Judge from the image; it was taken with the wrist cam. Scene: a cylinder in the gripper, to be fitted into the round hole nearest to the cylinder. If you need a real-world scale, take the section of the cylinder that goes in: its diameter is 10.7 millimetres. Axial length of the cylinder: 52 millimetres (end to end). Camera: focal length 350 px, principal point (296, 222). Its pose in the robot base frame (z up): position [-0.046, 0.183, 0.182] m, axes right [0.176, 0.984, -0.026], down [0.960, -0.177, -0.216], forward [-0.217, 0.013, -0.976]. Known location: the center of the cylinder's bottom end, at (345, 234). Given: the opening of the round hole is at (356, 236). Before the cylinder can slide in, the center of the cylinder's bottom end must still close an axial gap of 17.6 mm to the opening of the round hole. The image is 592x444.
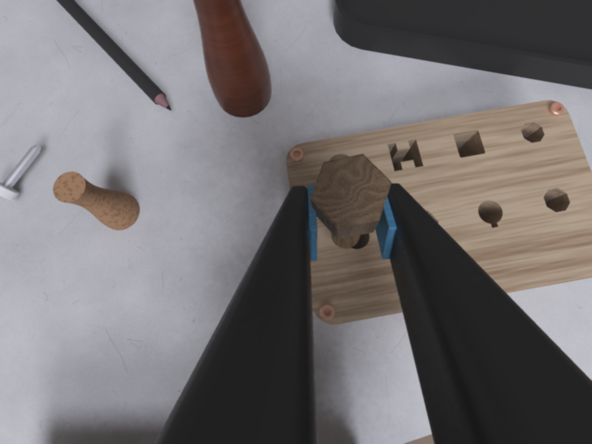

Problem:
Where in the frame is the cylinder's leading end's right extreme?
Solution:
(359, 234)
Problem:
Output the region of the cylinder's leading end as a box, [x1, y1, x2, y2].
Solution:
[331, 220, 359, 248]
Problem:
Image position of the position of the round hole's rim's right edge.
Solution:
(369, 236)
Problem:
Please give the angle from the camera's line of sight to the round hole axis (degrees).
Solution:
13
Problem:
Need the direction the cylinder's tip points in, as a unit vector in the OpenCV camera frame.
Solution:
[0.11, 0.23, 0.97]
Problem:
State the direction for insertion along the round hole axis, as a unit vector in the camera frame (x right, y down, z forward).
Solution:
[0.03, 0.22, 0.98]
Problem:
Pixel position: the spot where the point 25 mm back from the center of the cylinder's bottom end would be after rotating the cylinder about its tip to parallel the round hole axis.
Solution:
(354, 219)
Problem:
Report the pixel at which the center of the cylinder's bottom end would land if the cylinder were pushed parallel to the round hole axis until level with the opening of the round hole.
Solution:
(340, 242)
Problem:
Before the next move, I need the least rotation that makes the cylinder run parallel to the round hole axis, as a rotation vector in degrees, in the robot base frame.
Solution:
[-5, 2, 0]
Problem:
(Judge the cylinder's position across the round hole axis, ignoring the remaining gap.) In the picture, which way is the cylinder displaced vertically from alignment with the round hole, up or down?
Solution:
Down
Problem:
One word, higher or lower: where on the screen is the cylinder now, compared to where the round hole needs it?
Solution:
lower
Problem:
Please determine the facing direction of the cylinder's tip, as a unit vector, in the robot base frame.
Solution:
[0.03, 0.08, -1.00]
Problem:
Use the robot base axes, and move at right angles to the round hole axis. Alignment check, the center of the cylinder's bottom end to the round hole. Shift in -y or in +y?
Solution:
+y
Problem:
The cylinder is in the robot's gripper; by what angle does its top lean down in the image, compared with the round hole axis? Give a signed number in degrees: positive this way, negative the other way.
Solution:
-1
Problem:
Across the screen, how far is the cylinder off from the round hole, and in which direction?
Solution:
6.8 mm to the left
